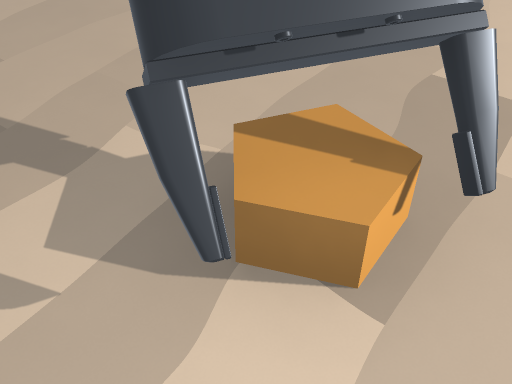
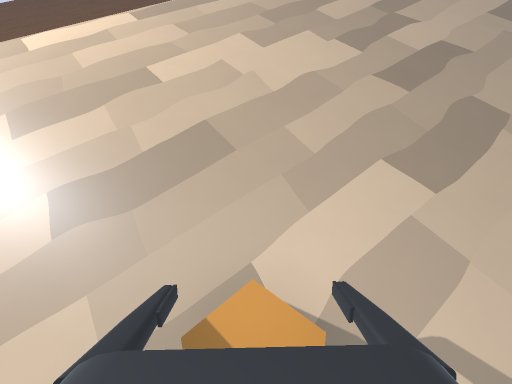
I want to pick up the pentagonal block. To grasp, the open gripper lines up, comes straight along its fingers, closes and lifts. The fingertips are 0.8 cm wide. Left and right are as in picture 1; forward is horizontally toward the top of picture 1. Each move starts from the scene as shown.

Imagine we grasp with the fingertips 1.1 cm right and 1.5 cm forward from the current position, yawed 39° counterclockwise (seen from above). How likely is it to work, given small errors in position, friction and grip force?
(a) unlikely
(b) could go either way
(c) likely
b

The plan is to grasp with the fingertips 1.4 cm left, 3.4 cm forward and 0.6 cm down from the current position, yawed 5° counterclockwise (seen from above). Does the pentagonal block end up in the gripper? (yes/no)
yes

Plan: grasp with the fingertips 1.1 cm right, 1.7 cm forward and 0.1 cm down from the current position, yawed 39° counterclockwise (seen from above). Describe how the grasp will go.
It's held firmly, and lifts cleanly.

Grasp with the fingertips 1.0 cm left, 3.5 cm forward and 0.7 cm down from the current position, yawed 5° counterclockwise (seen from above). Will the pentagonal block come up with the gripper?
Yes.

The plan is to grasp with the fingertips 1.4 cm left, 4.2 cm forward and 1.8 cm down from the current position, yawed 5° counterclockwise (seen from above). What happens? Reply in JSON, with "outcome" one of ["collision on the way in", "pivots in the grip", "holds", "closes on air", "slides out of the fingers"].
{"outcome": "holds"}
